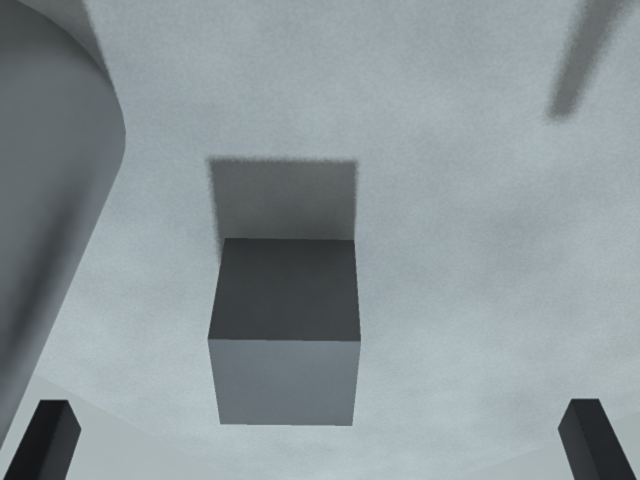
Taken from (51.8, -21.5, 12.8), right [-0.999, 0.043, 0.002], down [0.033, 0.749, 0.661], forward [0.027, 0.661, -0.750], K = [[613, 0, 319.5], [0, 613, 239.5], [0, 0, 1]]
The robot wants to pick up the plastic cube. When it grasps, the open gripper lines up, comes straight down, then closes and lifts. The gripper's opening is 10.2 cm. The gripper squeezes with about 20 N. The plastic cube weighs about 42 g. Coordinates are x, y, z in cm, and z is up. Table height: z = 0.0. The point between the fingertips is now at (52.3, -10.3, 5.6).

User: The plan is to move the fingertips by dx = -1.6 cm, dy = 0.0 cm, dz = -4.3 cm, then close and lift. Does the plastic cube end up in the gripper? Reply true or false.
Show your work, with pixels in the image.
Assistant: Open fingertips: (183, 267) and (574, 267)
Their height above the table: 1.3 cm
Way in: clear.
The fingers overlap it by 2.3 cm from their tips.
They meet a corner or a slope.
That's too steep for friction to hold.
Answer: false

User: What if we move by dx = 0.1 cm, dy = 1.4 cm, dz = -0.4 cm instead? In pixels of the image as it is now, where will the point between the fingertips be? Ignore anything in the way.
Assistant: (319, 434)

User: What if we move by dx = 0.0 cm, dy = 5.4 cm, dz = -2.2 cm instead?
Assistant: (327, 451)

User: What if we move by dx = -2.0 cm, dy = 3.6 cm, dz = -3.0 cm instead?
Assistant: (396, 393)

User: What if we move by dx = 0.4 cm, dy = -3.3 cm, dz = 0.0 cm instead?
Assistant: (288, 307)

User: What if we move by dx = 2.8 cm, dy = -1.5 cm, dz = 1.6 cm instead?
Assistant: (154, 451)

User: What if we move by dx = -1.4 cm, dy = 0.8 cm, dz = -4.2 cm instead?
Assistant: (371, 292)
